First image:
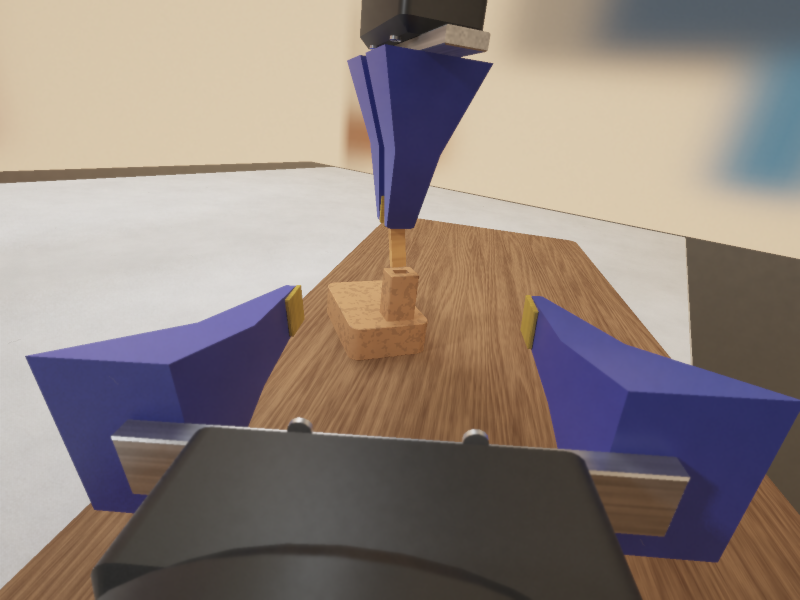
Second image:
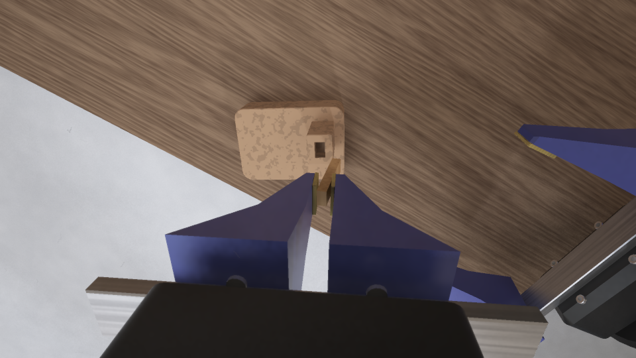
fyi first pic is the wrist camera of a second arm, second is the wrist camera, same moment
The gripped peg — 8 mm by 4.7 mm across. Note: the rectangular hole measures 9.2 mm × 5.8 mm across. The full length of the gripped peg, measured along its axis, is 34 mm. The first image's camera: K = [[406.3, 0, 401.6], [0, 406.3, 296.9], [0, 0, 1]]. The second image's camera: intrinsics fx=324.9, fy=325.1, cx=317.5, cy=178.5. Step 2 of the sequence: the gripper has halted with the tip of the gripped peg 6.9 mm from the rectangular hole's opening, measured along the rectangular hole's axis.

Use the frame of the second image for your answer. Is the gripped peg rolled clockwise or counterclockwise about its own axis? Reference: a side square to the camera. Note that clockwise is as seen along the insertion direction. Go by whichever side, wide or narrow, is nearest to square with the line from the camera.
Counterclockwise
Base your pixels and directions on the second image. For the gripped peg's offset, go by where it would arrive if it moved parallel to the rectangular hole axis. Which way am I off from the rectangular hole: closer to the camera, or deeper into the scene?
Deeper into the scene.
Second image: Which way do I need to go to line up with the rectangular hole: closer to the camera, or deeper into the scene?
Closer to the camera.
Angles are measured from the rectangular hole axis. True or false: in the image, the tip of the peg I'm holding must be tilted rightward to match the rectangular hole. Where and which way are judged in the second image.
False
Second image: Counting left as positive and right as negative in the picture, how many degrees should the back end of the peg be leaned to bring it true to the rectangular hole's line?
-9°
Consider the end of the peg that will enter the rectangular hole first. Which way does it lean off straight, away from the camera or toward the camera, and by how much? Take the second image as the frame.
Toward the camera, 6°
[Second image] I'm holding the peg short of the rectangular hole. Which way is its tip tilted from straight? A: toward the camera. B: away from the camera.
A
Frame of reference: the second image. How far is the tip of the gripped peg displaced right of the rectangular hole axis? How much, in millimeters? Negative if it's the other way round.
10
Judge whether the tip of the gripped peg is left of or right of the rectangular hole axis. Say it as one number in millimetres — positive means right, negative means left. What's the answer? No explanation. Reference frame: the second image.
10
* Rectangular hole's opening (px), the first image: (401, 271)
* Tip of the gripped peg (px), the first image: (398, 266)
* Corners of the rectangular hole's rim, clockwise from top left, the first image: (392, 270), (406, 269), (410, 273), (395, 273)
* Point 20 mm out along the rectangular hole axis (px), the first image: (404, 238)
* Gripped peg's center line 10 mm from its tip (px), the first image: (397, 248)
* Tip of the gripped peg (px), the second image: (336, 165)
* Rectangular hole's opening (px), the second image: (319, 150)
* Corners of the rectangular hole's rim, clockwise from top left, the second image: (314, 142), (324, 142), (325, 157), (315, 157)
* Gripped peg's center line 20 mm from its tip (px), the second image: (328, 183)
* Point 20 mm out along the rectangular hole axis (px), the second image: (316, 163)
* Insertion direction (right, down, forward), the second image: [0.08, -0.42, 0.90]
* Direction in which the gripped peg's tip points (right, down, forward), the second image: [0.25, -0.49, 0.84]
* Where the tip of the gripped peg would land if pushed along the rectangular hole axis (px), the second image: (336, 160)
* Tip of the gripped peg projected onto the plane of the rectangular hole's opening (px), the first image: (396, 277)
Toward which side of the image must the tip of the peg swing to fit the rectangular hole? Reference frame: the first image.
Left
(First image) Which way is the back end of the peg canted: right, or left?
It's canted left.
